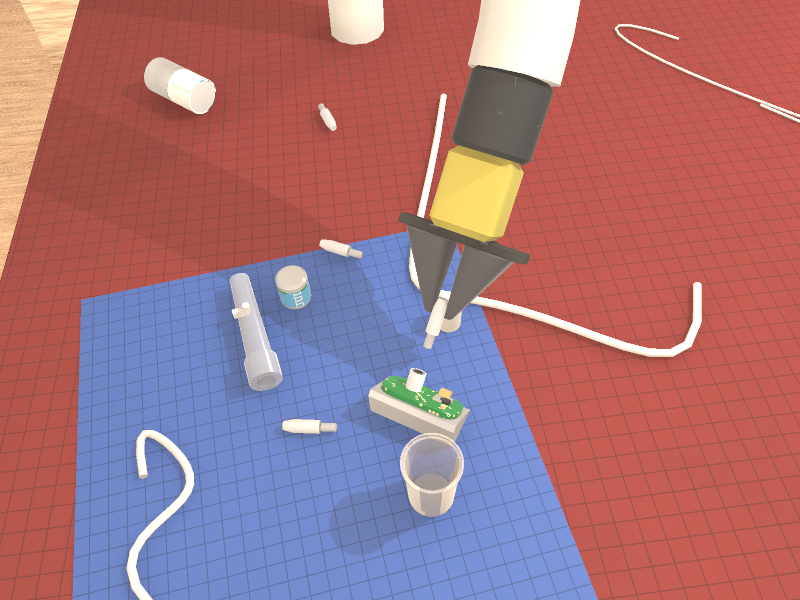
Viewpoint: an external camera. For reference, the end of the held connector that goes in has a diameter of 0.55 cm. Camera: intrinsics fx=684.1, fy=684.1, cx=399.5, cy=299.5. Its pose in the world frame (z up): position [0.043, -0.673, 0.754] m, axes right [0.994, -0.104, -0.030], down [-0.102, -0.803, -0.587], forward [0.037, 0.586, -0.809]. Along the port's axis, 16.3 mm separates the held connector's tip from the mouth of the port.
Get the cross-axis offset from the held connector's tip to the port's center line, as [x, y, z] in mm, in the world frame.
[-1.2, -2.4, 2.5]
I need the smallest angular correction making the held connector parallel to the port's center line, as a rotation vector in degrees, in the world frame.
[-3, 1, 1]
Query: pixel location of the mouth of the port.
[418, 371]
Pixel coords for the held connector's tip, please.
[427, 347]
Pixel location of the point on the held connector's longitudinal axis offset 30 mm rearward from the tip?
[440, 306]
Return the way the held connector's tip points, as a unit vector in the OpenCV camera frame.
[-0.29, 0.91, 0.30]
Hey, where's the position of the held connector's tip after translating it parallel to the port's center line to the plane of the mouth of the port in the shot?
[419, 370]
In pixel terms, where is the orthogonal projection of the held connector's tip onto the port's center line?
[425, 349]
